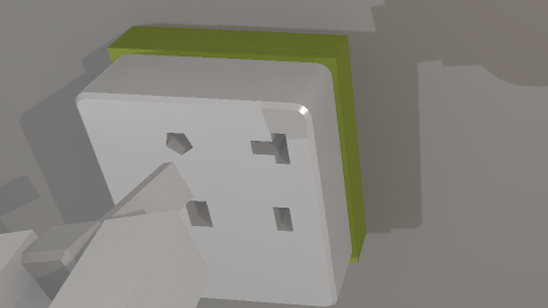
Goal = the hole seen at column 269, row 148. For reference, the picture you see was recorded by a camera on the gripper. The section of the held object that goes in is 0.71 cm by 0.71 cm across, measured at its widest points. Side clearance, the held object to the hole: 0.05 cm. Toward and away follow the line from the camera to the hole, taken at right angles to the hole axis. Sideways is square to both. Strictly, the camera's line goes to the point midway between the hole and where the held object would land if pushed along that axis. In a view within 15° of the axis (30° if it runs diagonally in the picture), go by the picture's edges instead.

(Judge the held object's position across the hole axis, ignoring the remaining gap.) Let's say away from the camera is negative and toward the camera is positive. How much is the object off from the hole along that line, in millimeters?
+6.8 mm

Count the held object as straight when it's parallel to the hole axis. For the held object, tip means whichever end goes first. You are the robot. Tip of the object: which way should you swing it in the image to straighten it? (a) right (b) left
b

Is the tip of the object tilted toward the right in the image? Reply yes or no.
yes

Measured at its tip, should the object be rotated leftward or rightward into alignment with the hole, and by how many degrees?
Leftward, 9.3°

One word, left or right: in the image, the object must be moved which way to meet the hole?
right

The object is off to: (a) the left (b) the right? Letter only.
a

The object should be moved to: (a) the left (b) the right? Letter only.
b

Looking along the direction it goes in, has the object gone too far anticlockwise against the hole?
Yes

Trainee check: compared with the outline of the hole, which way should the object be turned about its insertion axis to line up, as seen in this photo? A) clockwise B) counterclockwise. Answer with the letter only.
A

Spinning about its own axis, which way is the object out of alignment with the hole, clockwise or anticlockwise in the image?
It's out anticlockwise.
